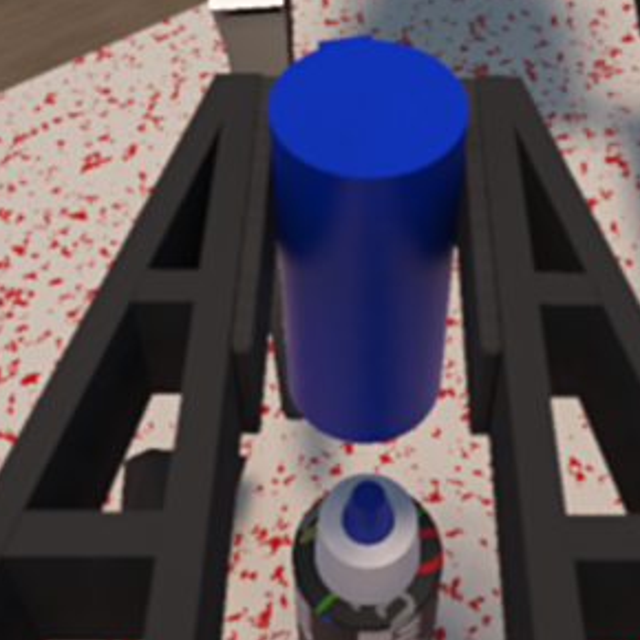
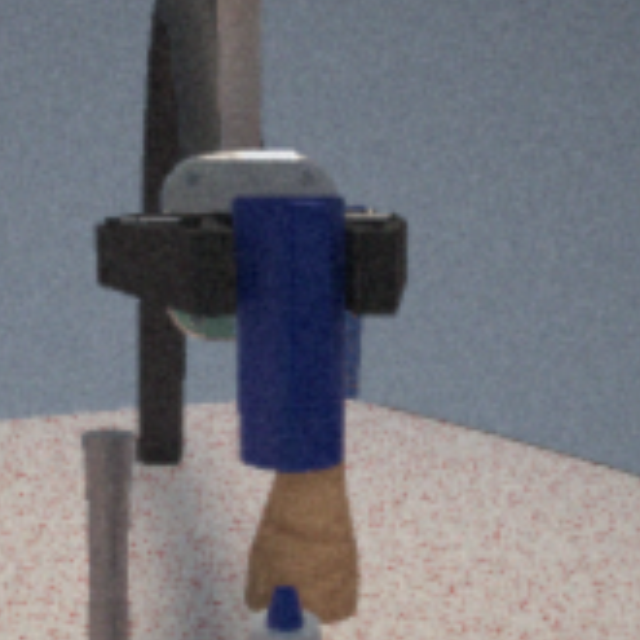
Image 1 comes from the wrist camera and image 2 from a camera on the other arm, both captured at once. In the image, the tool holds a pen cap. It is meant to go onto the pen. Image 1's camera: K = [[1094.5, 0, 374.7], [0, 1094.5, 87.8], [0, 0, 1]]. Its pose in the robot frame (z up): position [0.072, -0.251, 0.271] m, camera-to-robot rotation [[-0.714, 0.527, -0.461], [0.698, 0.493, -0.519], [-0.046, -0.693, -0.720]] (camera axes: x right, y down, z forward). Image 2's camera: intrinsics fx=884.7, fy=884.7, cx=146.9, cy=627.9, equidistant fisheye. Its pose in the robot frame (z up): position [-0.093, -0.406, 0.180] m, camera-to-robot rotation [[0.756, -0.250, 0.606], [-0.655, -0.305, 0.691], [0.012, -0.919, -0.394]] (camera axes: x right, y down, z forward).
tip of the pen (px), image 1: x=368, y=495
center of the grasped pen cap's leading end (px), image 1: x=365, y=375
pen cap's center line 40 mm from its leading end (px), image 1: x=367, y=154
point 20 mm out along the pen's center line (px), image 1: x=369, y=420
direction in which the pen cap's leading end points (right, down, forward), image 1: [-0.01, 0.73, 0.68]
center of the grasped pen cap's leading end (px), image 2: x=291, y=458
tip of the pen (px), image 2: x=285, y=590
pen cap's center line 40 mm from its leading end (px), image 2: x=288, y=236
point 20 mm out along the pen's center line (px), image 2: x=286, y=492
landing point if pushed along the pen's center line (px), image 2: x=289, y=594
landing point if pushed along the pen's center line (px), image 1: x=363, y=481
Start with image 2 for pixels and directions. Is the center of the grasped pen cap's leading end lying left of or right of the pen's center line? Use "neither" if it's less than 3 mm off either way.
neither
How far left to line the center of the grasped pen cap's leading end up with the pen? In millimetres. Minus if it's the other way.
+0.9
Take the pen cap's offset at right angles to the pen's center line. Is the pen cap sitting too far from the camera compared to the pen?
No
